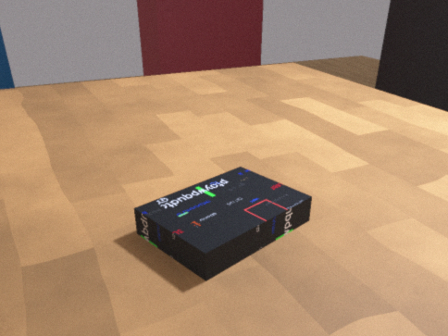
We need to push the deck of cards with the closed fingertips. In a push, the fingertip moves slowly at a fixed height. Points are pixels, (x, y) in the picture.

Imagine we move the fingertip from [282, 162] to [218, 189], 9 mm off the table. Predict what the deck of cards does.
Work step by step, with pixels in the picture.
In the picture, it goes mostly left.
The center of mass is at [226, 214].
The push's line passes above the center of mass.
Pushing left, above the center of mass, turns it counterclockwise.
Answer: It slides, and turns counterclockwise by about 20° (seen from above).
